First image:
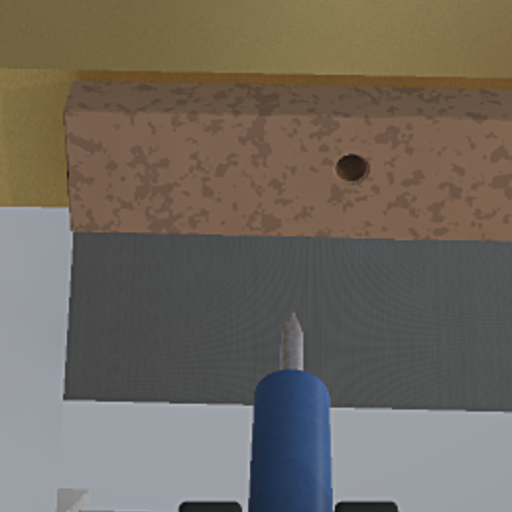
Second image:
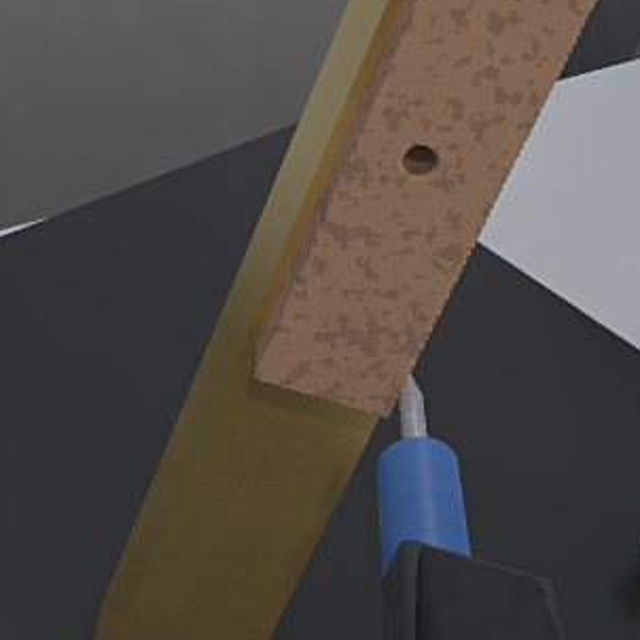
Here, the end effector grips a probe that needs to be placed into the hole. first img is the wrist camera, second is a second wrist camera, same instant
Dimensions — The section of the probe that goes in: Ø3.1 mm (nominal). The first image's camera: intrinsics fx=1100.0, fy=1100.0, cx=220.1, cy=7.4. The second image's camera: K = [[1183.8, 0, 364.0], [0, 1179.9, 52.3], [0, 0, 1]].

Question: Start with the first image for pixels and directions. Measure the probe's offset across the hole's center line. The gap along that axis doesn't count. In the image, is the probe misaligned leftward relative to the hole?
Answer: Yes
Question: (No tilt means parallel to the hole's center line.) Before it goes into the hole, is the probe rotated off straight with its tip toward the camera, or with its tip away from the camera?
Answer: It's rotated with its tip toward the camera.
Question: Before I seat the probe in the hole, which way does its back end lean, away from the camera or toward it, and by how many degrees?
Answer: Away from the camera, by 2 degrees.
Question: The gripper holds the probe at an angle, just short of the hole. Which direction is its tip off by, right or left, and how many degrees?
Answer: Right, 2 degrees
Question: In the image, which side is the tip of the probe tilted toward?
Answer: Right
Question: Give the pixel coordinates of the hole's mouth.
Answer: (351, 169)
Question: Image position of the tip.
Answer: (292, 312)
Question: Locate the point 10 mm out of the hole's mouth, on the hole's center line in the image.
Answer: (356, 201)
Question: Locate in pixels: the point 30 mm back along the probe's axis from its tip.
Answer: (290, 479)
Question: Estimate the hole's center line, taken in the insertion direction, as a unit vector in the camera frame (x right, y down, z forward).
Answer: [0.03, -0.40, 0.92]
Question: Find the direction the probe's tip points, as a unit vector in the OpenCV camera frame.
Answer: [0.07, -0.43, 0.90]
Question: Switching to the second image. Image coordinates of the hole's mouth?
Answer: (419, 162)
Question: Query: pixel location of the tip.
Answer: (408, 373)
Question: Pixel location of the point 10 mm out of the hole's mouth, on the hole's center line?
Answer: (423, 194)
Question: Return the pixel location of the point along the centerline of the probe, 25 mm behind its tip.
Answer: (422, 520)
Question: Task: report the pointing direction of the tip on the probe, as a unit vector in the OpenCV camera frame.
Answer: [-0.03, -0.45, 0.89]
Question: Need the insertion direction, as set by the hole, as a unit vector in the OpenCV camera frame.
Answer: [-0.01, -0.41, 0.91]
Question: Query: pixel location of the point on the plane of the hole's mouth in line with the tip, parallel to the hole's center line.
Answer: (397, 221)
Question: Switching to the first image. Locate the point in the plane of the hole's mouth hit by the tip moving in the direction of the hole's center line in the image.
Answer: (285, 172)
